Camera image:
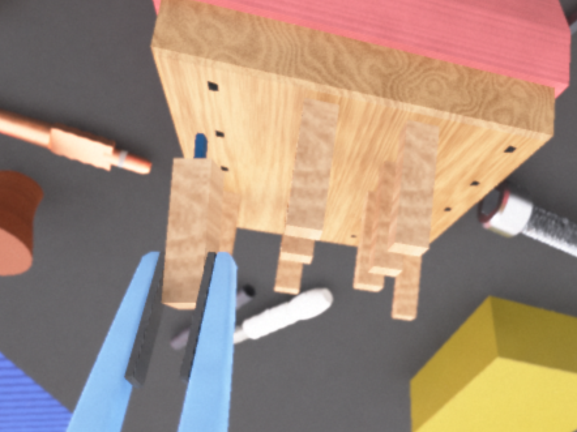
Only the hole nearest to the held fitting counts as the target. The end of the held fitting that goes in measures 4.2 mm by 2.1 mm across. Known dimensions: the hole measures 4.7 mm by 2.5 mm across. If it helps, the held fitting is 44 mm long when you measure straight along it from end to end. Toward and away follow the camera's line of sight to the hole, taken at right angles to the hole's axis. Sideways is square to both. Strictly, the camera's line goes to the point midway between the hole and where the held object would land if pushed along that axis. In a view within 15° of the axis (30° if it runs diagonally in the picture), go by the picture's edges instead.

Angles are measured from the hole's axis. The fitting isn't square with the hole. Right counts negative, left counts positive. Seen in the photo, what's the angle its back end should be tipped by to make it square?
5°
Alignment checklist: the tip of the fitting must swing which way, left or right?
right
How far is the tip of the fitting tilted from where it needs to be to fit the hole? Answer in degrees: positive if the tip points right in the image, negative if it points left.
-5°
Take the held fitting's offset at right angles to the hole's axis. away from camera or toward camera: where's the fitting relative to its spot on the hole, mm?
toward camera, 1.8 mm
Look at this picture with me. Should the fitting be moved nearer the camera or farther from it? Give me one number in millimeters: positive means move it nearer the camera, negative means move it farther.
-1.8 mm
